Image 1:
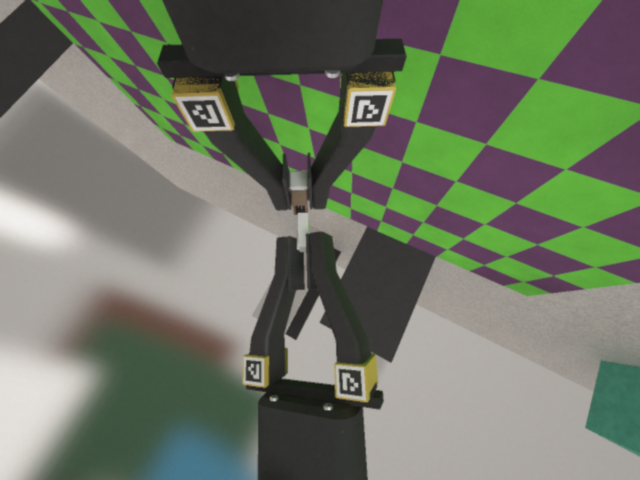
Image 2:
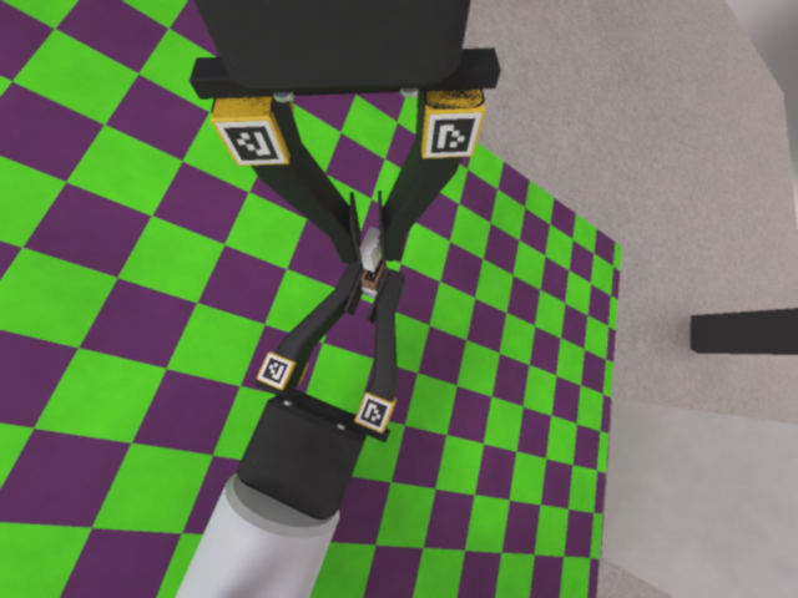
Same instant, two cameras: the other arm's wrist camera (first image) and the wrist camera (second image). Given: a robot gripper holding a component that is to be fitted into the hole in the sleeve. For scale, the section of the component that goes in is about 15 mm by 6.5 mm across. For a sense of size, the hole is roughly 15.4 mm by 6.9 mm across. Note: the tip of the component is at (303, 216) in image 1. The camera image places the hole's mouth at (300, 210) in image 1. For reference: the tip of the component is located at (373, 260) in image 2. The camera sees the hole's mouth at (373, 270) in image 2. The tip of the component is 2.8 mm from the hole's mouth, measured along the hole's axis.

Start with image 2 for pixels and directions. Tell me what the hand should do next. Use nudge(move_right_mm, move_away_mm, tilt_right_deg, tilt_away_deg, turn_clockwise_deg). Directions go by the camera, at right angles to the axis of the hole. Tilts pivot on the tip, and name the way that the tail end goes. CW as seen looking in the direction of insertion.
nudge(-1.3, -5.4, 0, 0, 1)
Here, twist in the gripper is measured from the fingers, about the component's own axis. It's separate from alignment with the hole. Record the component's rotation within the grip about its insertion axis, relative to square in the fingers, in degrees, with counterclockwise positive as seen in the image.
-24°
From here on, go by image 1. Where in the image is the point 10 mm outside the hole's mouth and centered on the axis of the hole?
(300, 224)
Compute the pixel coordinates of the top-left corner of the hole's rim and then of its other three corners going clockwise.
(294, 205), (304, 205), (305, 213), (295, 214)
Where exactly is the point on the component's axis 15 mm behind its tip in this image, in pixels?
(304, 237)
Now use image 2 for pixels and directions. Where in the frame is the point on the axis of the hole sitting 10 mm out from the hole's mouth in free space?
(372, 262)
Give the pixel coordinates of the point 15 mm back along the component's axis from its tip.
(371, 248)
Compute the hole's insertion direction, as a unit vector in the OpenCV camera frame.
[0.02, 0.34, 0.94]
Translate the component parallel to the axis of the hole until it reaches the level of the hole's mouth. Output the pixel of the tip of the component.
(374, 262)
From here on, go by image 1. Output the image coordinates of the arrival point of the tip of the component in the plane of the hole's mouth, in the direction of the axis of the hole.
(303, 212)
